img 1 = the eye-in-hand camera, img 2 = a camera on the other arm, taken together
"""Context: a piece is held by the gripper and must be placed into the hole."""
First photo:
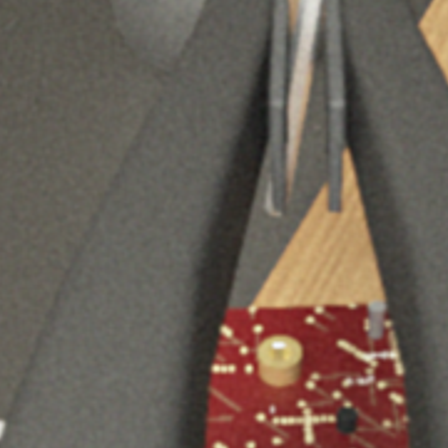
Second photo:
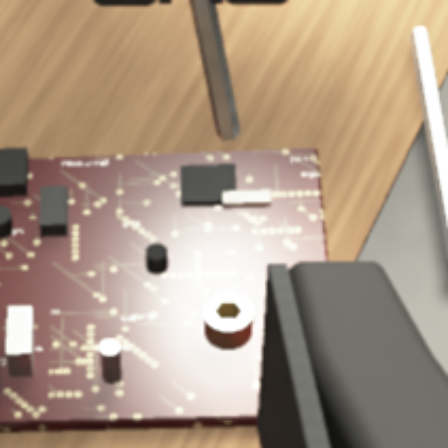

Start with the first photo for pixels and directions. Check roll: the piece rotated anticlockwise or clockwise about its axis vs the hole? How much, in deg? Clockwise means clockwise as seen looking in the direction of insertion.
Unclear from this view: probably between 10 degrees clockwise and 20 degrees anticlockwise. I'd look again from closer, or from another side.

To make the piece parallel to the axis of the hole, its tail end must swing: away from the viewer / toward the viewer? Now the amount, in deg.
1 degree away

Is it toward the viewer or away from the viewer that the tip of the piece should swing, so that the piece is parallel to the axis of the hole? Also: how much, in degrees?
1 degree toward

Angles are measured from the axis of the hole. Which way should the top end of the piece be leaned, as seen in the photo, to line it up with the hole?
Left

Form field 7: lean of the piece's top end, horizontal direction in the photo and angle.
Right, 8°

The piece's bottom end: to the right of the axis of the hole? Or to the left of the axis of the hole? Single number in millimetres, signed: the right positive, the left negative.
0

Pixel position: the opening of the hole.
(279, 352)

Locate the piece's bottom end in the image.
(275, 209)

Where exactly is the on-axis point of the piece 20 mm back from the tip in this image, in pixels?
(291, 122)

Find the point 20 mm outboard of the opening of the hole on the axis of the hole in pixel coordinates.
(278, 284)

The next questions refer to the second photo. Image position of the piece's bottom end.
(229, 134)

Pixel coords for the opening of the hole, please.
(228, 311)

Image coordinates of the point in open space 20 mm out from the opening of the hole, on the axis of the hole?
(228, 235)

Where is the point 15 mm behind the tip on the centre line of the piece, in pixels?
(215, 64)

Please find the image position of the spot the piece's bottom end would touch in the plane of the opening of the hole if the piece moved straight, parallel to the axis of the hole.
(228, 300)

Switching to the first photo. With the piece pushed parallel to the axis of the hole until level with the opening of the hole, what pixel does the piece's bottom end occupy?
(279, 361)
